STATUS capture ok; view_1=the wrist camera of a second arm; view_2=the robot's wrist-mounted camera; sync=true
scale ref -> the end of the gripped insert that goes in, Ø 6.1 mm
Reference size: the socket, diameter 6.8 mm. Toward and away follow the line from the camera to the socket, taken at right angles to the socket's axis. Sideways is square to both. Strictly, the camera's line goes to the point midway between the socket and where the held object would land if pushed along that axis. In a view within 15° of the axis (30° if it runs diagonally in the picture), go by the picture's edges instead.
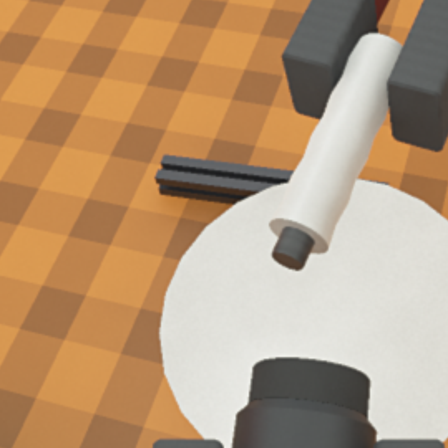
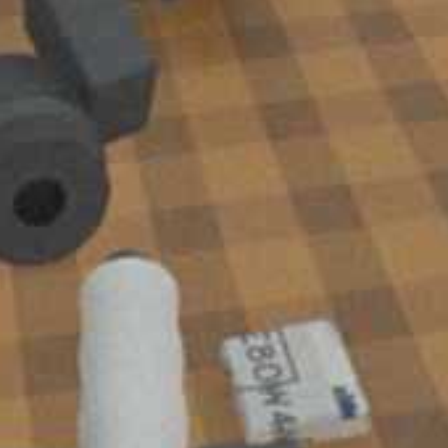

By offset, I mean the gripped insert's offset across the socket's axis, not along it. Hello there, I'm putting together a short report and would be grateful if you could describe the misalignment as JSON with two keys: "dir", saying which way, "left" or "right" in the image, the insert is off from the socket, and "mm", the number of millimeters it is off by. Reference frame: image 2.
{"dir": "right", "mm": 6}
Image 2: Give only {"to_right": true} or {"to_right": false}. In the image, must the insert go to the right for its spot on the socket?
{"to_right": false}
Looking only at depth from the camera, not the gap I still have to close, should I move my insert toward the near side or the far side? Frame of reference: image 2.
Toward the near side.
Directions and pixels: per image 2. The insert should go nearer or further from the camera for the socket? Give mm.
Nearer, 3 mm.
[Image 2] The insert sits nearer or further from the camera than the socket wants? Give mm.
Further, 3 mm.
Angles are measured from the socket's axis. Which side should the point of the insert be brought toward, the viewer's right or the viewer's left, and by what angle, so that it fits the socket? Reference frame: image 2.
The viewer's left, 17°
